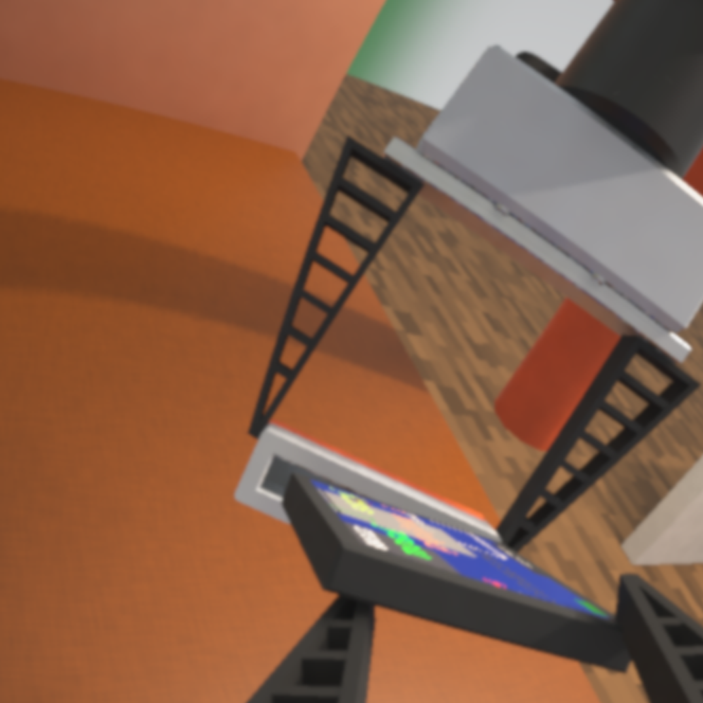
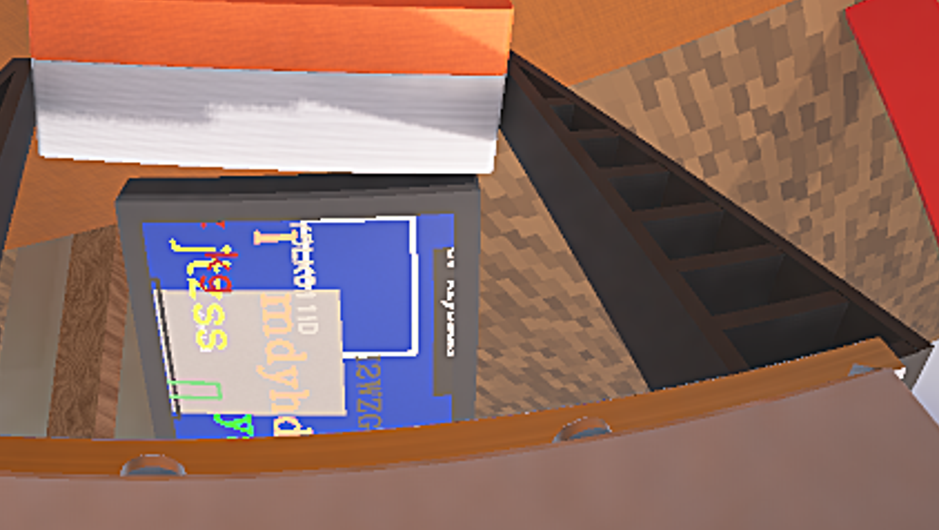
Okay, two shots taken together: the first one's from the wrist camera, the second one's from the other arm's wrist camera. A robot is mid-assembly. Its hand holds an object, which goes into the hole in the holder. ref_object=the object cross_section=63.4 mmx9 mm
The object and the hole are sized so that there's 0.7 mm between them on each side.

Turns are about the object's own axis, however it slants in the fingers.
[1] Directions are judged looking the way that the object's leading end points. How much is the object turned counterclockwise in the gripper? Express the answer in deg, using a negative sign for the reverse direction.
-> -21

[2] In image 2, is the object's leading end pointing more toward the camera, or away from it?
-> toward
